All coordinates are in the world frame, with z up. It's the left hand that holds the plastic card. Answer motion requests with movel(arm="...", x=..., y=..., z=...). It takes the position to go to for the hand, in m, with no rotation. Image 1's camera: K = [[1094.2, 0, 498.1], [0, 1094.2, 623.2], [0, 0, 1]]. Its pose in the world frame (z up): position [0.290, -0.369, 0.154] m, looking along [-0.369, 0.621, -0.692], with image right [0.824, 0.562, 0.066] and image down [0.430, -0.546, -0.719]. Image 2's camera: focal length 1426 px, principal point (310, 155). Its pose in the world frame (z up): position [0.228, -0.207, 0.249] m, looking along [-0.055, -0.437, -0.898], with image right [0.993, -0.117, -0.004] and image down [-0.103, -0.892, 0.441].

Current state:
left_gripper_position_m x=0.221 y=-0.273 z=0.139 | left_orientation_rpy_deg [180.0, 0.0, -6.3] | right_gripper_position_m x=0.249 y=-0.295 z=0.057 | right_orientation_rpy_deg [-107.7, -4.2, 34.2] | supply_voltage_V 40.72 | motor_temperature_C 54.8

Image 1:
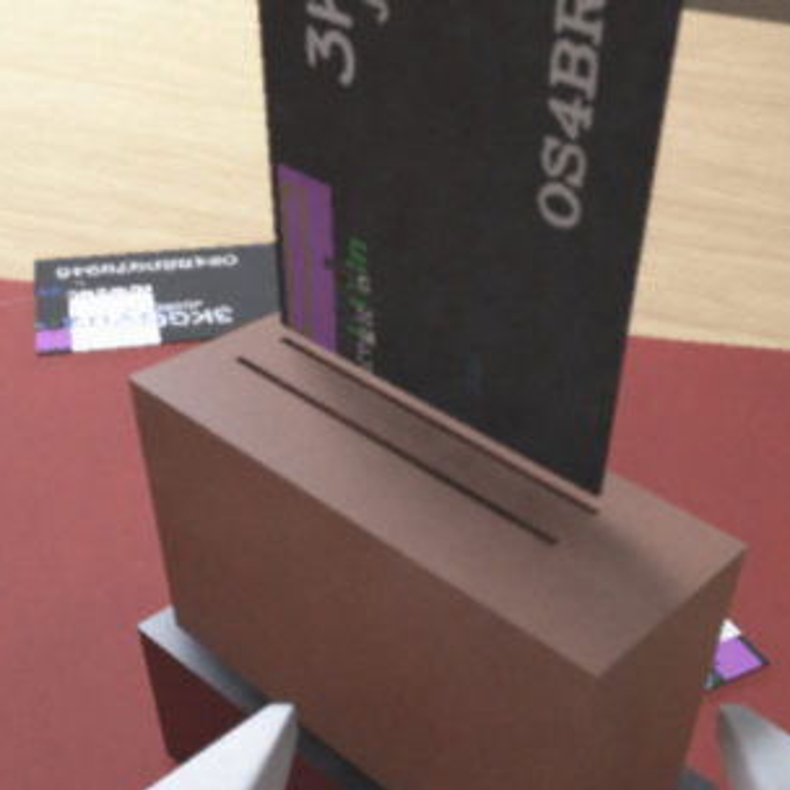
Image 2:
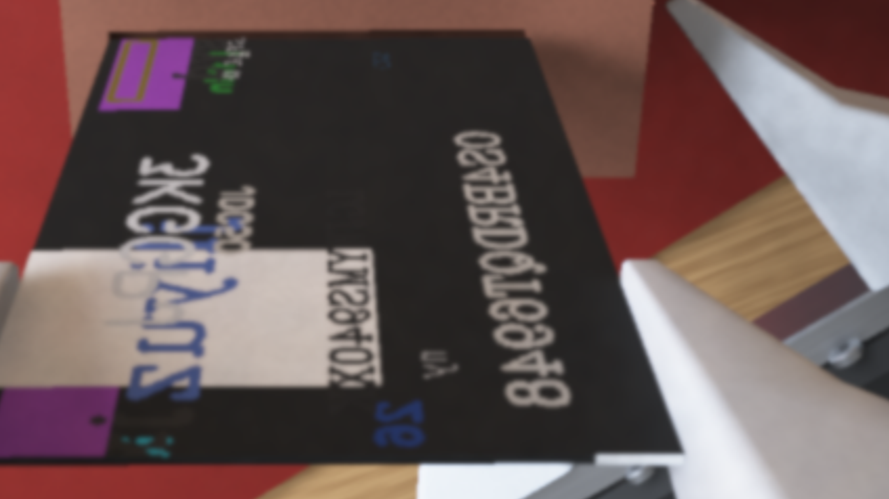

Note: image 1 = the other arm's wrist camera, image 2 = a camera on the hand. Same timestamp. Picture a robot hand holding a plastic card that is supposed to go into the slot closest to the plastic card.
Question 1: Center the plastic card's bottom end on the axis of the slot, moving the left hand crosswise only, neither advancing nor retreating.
movel(arm="left", x=0.221, y=-0.273, z=0.139)
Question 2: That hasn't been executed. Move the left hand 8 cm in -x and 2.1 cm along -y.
movel(arm="left", x=0.141, y=-0.294, z=0.139)
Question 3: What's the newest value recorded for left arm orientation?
[180.0, 0.0, -6.3]
